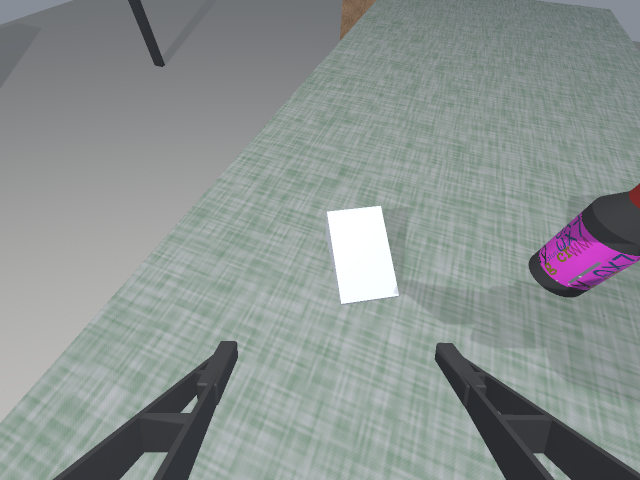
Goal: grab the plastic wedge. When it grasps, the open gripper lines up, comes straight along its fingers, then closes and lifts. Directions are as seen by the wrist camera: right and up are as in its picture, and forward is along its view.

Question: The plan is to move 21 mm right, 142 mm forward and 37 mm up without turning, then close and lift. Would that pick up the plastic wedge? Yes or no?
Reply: Yes

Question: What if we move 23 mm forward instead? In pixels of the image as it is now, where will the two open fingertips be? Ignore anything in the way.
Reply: [250, 333] and [417, 334]

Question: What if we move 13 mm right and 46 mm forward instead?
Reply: [282, 320] and [427, 321]

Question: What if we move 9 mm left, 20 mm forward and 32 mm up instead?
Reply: [231, 271] and [401, 273]

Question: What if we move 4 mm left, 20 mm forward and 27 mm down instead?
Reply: [241, 388] and [411, 389]
